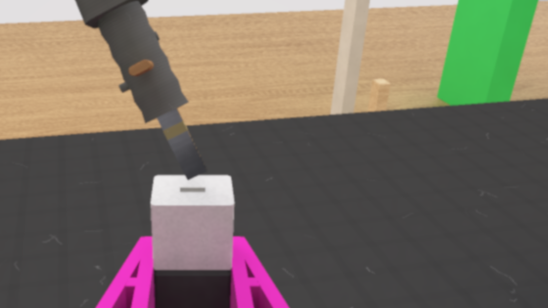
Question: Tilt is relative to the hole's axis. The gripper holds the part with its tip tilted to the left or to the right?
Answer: The tip is tilted to the right.

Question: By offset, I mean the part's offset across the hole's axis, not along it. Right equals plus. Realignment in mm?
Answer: -1.0 mm

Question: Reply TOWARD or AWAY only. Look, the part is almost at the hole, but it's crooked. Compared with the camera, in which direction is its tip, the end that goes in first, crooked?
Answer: TOWARD

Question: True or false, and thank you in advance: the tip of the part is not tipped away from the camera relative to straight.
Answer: True

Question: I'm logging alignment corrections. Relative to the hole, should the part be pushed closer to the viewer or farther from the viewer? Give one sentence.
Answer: It should be pushed closer to the viewer.

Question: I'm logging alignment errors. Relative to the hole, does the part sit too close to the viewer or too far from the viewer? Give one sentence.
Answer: It sits too far from the viewer.

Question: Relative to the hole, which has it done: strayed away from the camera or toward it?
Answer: away
